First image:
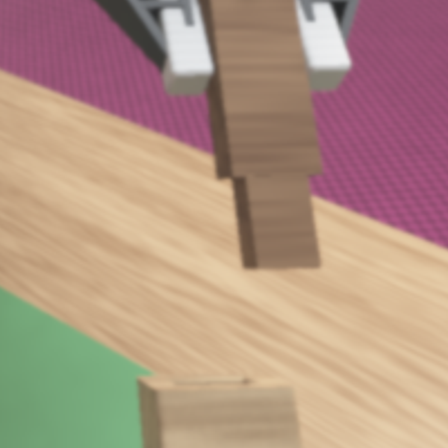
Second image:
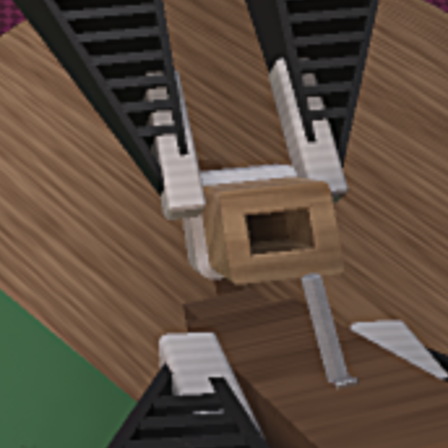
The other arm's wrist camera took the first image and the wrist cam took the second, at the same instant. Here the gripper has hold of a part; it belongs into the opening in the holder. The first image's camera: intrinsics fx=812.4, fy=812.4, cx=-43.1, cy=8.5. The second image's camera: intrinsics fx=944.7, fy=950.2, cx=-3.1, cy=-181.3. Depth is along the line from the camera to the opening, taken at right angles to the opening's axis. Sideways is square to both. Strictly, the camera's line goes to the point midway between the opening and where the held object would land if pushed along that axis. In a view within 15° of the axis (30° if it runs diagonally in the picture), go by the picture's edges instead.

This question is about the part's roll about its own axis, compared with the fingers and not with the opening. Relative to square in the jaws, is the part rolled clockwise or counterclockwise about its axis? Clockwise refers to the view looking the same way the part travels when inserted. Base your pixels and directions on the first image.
counterclockwise
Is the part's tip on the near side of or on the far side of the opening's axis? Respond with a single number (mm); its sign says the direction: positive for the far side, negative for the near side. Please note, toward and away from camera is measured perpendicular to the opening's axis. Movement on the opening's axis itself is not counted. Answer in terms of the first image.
11.3
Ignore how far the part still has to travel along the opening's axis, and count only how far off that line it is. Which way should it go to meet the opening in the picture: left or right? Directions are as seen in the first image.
Left
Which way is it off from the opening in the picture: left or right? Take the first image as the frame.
Right
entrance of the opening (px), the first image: [211, 381]
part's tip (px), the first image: [281, 269]
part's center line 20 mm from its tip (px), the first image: [261, 125]
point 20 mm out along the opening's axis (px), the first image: [193, 216]
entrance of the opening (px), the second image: [281, 232]
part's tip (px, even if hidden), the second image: [220, 316]
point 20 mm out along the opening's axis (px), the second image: [330, 249]
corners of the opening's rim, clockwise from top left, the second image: [246, 215], [309, 209], [316, 248], [252, 255]
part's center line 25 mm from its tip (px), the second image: [279, 363]
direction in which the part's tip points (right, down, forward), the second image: [-0.02, 0.30, 0.95]
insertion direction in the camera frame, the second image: [-0.02, 0.30, 0.95]
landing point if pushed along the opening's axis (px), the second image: [197, 299]
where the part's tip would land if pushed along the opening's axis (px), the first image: [295, 370]
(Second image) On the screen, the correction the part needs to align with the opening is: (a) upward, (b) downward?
(a) upward
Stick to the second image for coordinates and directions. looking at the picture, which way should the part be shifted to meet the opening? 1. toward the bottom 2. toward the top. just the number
2
